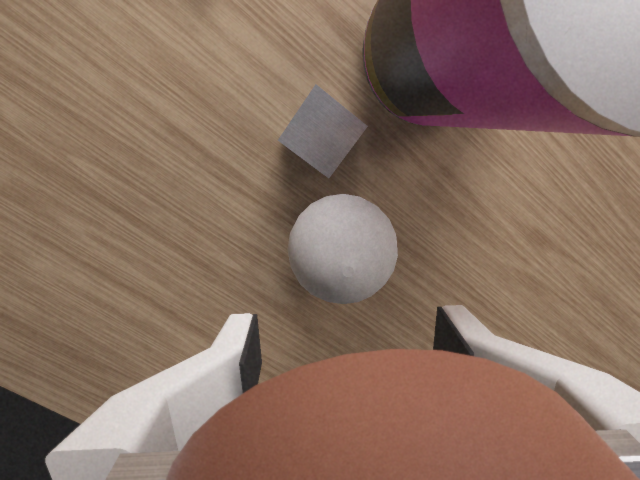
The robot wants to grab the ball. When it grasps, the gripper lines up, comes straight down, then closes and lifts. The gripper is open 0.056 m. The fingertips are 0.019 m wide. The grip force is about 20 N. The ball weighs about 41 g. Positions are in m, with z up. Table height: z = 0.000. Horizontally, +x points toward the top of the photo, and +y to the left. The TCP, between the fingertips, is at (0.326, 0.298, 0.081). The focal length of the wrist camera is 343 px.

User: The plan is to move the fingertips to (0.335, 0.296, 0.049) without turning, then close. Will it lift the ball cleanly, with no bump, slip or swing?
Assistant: No

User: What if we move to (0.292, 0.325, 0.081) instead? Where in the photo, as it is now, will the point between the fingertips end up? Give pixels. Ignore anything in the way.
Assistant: (268, 419)

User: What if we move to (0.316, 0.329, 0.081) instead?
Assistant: (253, 362)
